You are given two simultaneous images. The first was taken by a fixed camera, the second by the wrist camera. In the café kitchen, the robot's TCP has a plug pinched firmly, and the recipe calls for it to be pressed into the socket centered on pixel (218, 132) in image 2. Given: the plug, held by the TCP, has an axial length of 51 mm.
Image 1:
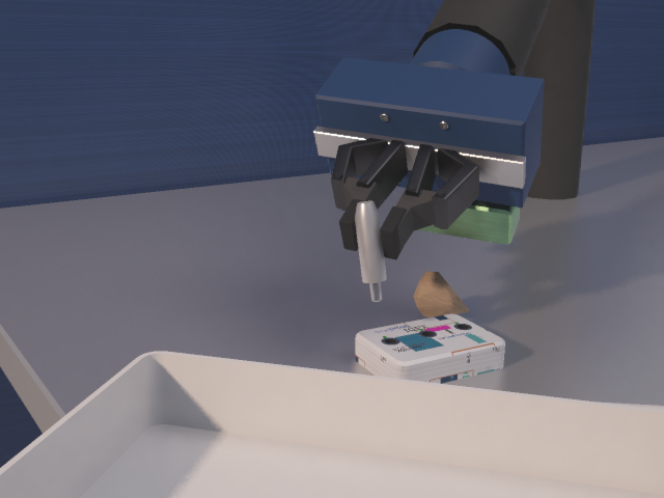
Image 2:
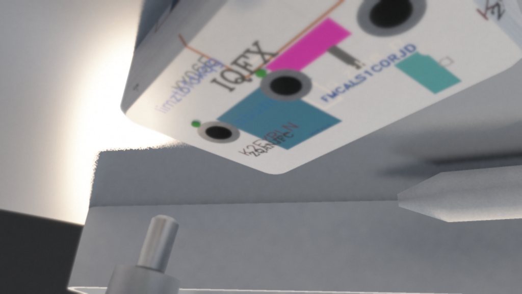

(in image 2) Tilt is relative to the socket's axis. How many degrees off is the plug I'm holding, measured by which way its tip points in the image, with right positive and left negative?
9°
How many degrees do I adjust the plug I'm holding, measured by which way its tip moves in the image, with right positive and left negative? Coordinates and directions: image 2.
-9°
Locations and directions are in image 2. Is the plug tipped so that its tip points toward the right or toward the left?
Its tip points toward the right.
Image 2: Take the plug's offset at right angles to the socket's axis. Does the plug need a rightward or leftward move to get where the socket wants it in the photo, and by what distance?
Rightward, 8 mm
